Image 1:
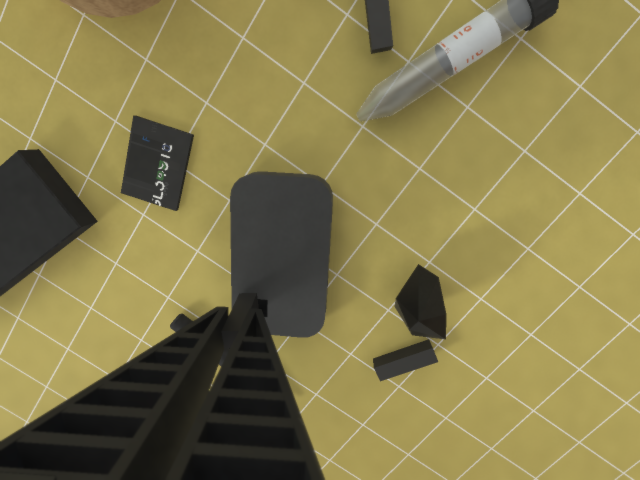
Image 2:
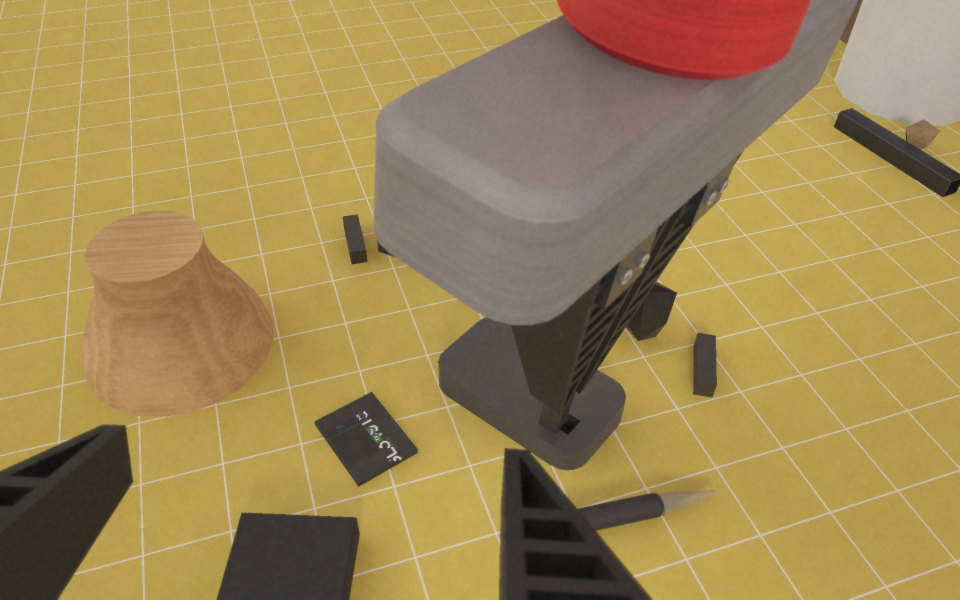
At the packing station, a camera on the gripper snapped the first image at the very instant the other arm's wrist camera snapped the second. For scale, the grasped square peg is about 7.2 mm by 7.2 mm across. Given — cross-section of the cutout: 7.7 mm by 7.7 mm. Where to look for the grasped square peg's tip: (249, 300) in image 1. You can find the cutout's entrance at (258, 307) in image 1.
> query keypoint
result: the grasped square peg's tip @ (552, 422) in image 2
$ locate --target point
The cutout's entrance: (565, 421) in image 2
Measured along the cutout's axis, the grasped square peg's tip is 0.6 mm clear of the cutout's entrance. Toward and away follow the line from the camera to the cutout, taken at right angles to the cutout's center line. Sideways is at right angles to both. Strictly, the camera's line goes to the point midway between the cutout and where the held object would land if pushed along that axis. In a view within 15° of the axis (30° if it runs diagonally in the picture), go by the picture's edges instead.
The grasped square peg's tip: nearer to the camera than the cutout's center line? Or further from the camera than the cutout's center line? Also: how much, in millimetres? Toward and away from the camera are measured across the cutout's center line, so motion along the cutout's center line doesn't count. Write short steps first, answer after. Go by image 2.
Image 2: tip at (552, 422), cutout at (565, 421)
Image 1: tip at (249, 300), cutout at (258, 307)
Let g be the gap along the axis, d the offset away from image 2's camera, and s the offset to the right in image 2
s ≈ -4.4 mm
In image 2 it looks -1.0 mm out along the axis: 0.61 g + 0.79 d + 0.01 s = -1.0
In image 1 it looks -0.9 mm out along the axis: 0.49 g - 0.7 d + 0.53 s = -0.9
Solving: g = 0.6 mm, d = -1.6 mm
=> 1.6 mm nearer

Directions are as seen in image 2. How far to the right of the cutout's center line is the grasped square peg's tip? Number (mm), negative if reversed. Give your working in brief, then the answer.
Tip at (552, 422), cutout at (565, 421)
Gap along the axis ≈ 0.6 mm
Pushed straight in, it lands at (551, 423)
Its miss has a component of 12.9 px to the left
Scale that way ≈ 2.91 px/mm
Offset = 12.9 / 2.91 = 4.4 mm
=> -4.4

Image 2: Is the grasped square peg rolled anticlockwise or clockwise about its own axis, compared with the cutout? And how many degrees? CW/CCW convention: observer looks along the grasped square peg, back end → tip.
6° anticlockwise

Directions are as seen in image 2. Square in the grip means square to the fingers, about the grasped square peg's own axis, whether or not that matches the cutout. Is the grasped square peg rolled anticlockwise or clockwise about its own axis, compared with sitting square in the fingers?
Anticlockwise

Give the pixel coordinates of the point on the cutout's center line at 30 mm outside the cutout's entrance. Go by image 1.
(237, 347)

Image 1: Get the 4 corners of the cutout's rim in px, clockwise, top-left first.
(248, 298), (267, 300), (267, 317), (248, 315)

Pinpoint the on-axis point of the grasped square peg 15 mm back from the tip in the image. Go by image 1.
(240, 321)

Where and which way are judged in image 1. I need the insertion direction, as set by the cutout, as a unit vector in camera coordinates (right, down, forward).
[0.09, -0.27, 0.96]

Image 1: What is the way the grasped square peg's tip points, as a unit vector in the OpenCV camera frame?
[0.04, -0.36, 0.93]

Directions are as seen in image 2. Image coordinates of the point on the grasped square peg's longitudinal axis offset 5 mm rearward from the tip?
(554, 413)

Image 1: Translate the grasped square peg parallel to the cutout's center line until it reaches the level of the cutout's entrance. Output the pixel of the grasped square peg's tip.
(249, 300)
